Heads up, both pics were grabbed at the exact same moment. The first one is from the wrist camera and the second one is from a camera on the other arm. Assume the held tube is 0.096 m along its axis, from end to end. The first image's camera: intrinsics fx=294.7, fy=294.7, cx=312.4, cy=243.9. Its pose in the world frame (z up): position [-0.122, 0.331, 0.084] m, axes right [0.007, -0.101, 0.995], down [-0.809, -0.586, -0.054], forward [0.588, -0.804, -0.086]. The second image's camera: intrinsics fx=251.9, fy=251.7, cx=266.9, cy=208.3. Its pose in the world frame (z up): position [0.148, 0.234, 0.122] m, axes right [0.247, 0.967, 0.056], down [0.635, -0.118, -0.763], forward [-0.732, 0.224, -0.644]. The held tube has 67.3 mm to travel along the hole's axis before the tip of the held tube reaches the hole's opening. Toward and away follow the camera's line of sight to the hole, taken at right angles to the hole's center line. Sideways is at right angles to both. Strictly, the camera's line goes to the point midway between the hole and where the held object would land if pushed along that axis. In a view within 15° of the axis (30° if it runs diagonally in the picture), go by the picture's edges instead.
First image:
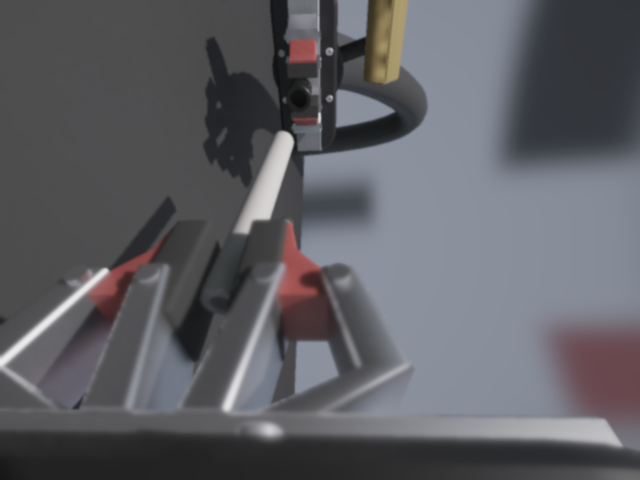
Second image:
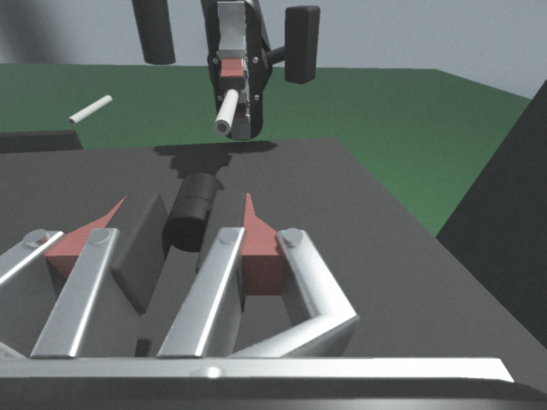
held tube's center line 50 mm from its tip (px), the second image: [229, 104]
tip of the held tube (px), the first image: [282, 141]
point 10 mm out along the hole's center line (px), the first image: [297, 104]
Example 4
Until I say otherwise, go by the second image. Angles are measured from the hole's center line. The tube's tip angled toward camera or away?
toward
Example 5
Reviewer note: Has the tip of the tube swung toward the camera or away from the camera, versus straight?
The tip has swung 3° toward the camera.
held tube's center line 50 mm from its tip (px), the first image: [261, 198]
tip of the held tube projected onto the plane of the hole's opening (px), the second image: [203, 197]
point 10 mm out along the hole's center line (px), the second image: [207, 176]
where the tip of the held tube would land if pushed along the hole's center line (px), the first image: [293, 100]
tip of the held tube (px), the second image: [221, 127]
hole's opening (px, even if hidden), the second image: [203, 190]
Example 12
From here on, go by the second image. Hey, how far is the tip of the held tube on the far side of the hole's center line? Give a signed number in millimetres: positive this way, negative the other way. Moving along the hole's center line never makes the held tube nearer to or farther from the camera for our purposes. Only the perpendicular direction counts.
3
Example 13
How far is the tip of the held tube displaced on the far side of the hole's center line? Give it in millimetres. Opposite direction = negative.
3
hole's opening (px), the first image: [298, 99]
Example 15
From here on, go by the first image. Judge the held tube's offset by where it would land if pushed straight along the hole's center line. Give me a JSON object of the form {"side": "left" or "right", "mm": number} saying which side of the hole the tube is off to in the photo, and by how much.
{"side": "left", "mm": 3}
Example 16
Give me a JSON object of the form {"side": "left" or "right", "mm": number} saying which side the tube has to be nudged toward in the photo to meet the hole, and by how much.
{"side": "right", "mm": 3}
